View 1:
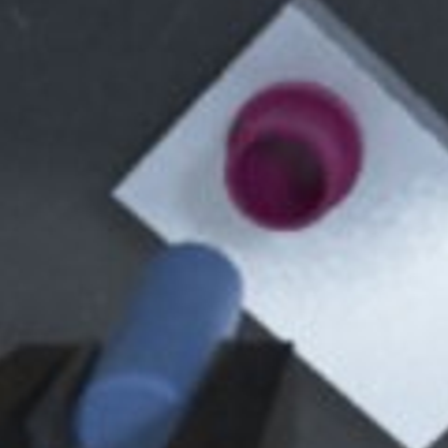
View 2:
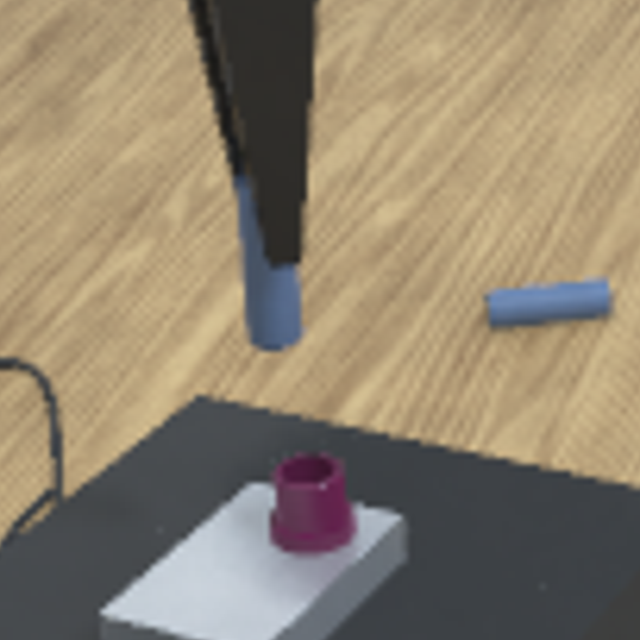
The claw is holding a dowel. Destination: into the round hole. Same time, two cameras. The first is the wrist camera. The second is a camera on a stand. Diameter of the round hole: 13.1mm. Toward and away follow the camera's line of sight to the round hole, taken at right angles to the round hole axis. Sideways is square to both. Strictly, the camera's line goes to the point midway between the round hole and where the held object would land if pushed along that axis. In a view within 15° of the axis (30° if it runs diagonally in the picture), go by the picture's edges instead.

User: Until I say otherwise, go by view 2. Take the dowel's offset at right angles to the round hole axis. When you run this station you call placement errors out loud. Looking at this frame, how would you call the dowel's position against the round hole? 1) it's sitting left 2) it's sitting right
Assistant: 1

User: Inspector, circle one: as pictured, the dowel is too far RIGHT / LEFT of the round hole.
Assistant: Left

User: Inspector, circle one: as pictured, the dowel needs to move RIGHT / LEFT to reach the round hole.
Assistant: Right

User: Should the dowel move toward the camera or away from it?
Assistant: toward

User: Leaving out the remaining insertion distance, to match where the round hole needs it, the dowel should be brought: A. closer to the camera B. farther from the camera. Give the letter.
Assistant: A

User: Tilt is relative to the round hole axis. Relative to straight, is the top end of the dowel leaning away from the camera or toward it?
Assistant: It leans 4 degrees toward the camera.

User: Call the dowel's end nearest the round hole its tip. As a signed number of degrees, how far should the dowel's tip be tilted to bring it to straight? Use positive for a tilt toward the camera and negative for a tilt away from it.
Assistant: +4°

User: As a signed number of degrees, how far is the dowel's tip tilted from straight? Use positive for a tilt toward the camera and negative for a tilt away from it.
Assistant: -4°
